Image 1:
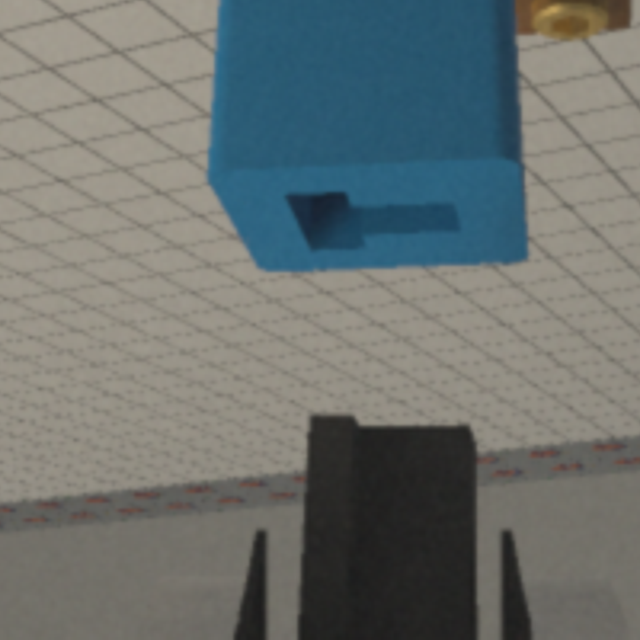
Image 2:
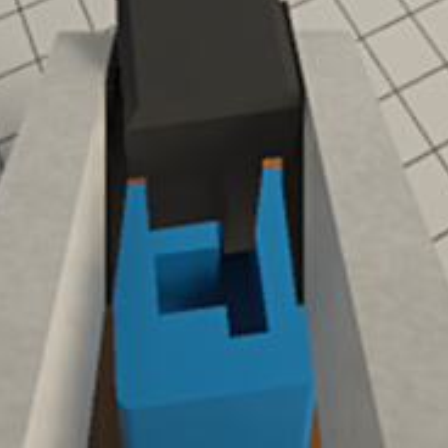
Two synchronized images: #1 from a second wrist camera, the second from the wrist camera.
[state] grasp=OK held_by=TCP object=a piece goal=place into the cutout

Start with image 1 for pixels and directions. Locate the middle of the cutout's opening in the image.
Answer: (377, 220)

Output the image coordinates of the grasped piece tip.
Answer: (397, 434)

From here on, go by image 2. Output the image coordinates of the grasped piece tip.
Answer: (195, 200)

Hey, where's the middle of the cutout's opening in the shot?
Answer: (208, 277)

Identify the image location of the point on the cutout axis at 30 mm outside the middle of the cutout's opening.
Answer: (209, 115)

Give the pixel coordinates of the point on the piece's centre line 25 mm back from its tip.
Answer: (202, 54)

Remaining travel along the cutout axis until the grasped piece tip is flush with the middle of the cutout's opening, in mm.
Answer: 12.9 mm

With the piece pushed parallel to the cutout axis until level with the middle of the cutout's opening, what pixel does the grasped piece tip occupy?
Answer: (196, 263)

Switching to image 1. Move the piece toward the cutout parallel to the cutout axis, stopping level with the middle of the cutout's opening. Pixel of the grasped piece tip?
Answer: (396, 227)

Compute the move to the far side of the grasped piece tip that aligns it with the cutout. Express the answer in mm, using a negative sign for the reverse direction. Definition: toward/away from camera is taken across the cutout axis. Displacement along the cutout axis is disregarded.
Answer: -1.2

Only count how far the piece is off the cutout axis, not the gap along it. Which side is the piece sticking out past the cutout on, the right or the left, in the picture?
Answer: right

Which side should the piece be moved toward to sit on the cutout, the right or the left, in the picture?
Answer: left
